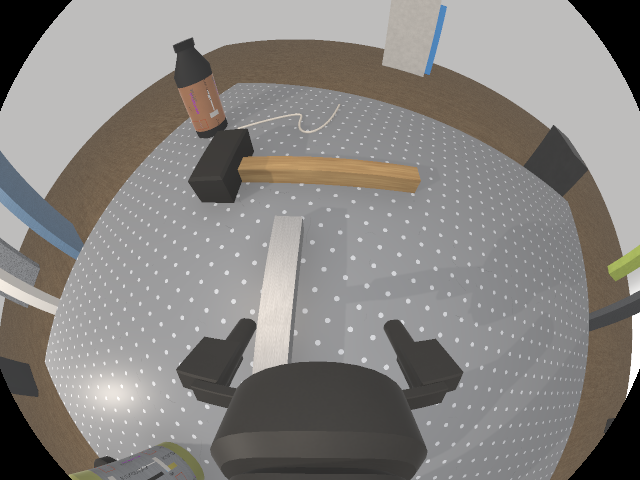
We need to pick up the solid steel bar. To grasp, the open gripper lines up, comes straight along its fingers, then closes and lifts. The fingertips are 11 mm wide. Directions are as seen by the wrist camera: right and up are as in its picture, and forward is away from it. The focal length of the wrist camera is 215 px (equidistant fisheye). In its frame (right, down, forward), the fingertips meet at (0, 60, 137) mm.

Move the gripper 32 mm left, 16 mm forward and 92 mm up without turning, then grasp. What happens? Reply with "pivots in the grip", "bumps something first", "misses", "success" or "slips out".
misses

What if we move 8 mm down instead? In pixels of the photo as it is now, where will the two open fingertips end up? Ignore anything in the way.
(257, 335) and (382, 336)
